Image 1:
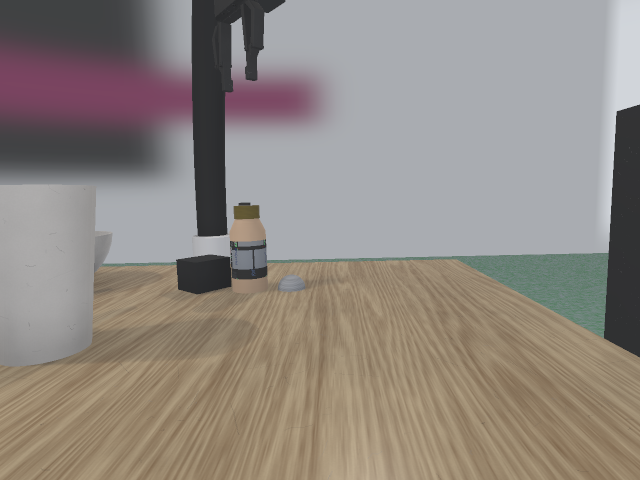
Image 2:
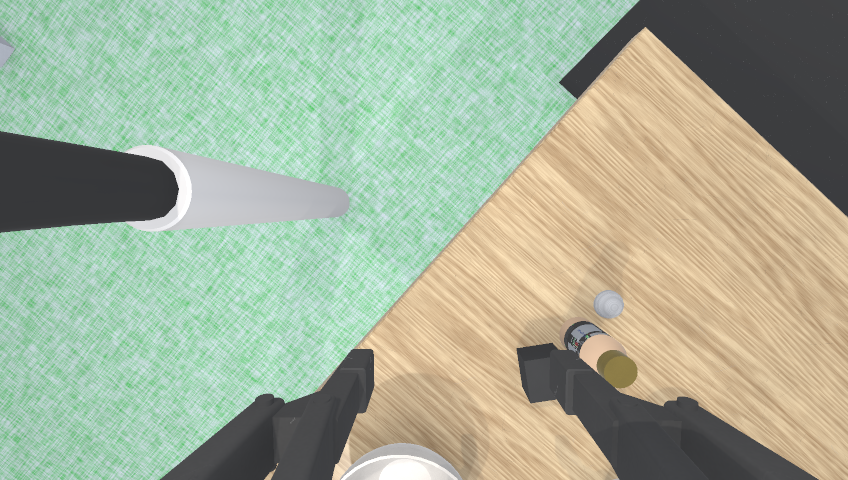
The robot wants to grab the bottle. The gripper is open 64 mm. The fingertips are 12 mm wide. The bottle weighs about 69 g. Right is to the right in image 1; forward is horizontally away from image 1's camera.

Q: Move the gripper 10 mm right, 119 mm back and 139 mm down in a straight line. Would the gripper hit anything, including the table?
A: No
